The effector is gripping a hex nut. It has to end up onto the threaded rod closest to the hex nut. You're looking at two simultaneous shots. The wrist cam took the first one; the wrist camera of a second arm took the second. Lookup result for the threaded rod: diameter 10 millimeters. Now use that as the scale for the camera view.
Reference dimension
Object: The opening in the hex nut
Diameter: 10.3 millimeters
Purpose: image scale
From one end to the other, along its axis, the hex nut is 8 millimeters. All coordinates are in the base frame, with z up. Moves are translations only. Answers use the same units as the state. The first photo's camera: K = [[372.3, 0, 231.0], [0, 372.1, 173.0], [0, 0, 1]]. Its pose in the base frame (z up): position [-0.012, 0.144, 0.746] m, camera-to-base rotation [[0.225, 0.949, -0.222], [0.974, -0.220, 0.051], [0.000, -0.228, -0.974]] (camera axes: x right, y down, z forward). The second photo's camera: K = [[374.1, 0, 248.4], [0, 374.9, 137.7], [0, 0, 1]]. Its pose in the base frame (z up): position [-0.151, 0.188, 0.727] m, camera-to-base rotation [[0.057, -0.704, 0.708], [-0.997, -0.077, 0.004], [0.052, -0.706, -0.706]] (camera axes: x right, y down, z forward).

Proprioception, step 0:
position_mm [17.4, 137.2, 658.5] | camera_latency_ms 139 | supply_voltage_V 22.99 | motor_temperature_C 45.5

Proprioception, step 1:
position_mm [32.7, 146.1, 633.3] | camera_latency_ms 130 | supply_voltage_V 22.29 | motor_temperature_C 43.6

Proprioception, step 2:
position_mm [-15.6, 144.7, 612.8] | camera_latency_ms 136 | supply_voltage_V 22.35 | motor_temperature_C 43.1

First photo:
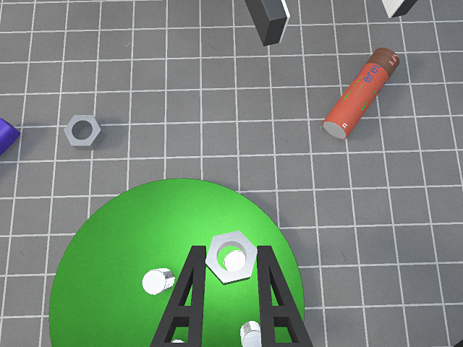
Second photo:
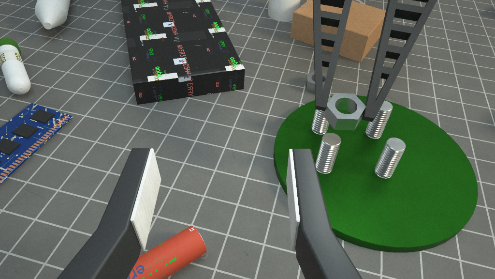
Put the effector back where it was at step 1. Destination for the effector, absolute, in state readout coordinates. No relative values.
[32.7, 146.1, 633.3]
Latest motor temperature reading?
43.1 C
